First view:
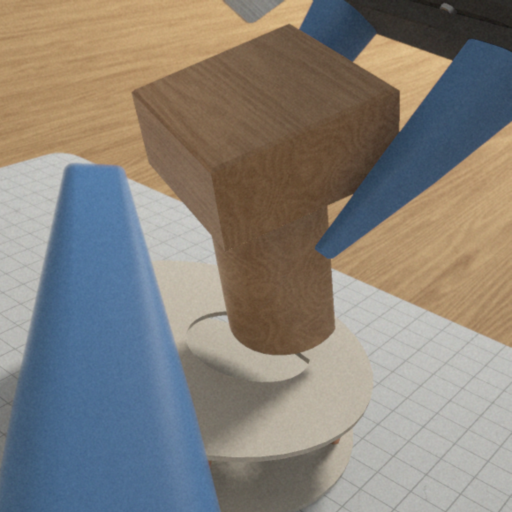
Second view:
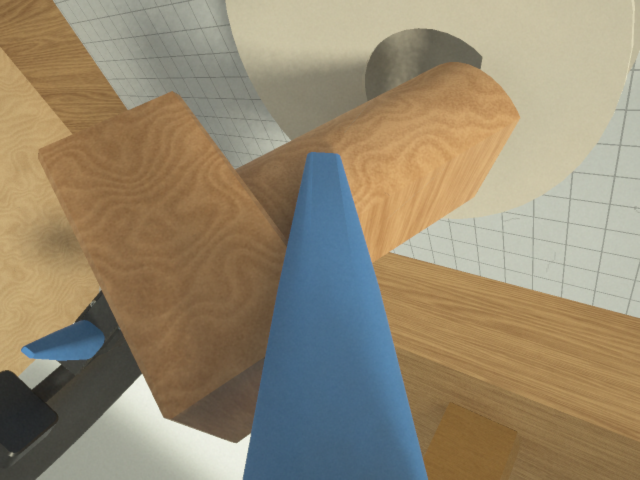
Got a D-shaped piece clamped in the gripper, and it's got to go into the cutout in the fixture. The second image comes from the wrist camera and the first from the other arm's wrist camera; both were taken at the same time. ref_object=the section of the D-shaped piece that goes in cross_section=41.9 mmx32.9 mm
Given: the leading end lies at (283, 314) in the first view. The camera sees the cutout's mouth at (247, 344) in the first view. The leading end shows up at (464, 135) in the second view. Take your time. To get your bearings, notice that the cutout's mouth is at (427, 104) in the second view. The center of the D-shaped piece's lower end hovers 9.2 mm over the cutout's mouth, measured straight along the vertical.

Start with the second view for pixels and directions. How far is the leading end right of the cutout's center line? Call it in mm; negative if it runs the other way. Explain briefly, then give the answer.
Leading end at (464, 135), cutout at (427, 104)
Gap along the axis ≈ 9.2 mm
Pushed straight in, it lands at (476, 117)
Its miss has a component of 47.6 px right
Scale that way ≈ 3.27 px/mm
Offset = 47.6 / 3.27 = 14.6 mm
Answer: 14.6

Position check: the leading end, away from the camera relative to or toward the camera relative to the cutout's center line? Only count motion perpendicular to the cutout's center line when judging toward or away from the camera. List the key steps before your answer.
The second view: leading end at (464, 135), cutout at (427, 104)
The first view: leading end at (283, 314), cutout at (247, 344)
Let g be the gap along the axis, d the offset away from the second view's camera, and s the offset to the right in the second view
s ≈ 14.6 mm
In the second view it looks 0.2 mm out along the axis: 0.65 g + 0.76 d - 0.06 s = 0.2
In the first view it looks 14.1 mm out along the axis: 0.84 g - 0.49 d + 0.22 s = 14.1
Solving: g = 9.2 mm, d = -6.5 mm
Answer: Toward

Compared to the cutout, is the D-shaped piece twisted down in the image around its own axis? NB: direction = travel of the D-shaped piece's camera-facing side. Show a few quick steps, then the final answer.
Across its leading end, its midline runs from (427, 100) to (506, 173)
Matched to the cutout, that would run from (425, 111) to (510, 163)
So it's rolled about 13° down in the image
Answer: Yes

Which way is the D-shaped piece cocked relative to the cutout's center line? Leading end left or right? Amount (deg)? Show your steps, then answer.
Leading end at (464, 135)
50 mm back along its center line: (322, 218)
If it were straight, that would be at (381, 258)
The difference has a component of 71.5 px left
At about 4.07 px/mm, that's 71.5 / 4.07 = 17.6 mm
Its back end leans asin(17.6 / 50) = 21° that way, so its leading end points right
Answer: Right, 21°

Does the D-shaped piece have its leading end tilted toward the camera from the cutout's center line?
Yes

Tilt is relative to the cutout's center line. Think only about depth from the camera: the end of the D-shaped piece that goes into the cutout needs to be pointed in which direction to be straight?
Away from the camera
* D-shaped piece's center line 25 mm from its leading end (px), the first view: (277, 266)
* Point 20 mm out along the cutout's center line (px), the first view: (257, 299)
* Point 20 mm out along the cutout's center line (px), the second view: (397, 141)
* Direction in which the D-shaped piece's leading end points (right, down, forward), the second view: [0.82, -0.50, 0.28]
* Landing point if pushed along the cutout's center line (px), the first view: (278, 334)
